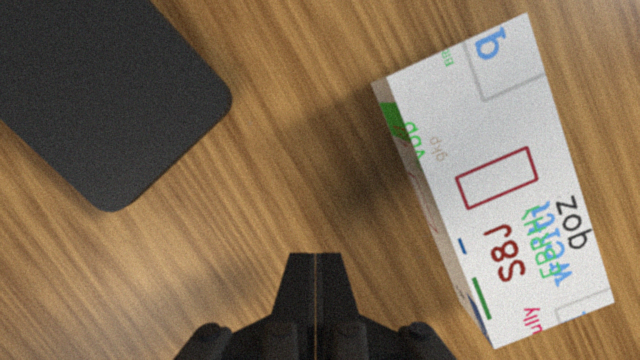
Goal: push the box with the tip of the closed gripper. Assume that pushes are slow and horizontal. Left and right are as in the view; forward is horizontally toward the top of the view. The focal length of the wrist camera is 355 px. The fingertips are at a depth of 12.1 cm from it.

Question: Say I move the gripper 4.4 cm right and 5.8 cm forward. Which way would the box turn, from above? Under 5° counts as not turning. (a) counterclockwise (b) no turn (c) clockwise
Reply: c
